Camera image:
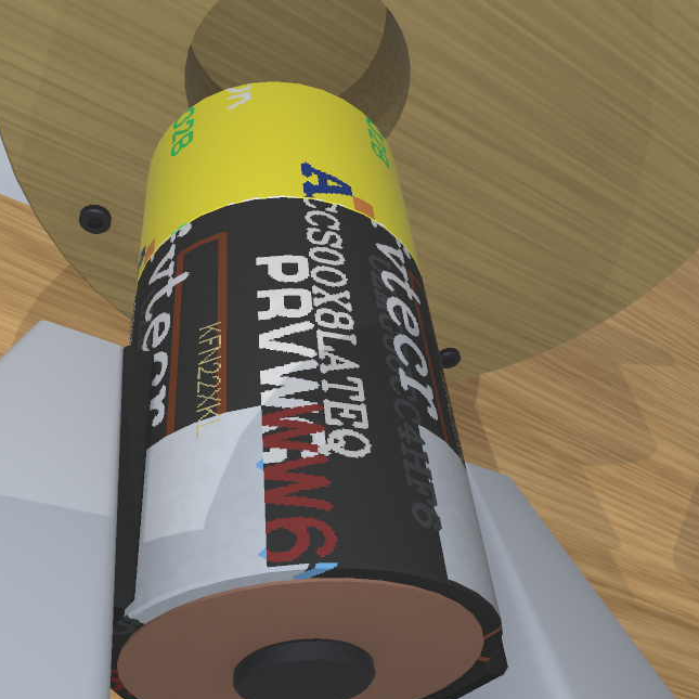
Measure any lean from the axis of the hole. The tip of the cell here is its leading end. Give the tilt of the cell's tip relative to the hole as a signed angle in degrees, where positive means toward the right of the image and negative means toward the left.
+2°

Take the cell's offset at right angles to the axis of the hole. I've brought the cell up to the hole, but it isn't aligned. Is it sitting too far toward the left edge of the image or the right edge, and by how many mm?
The left edge, 5 mm

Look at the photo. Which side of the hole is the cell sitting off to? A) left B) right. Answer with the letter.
A

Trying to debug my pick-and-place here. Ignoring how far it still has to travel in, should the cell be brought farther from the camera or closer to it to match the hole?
Farther
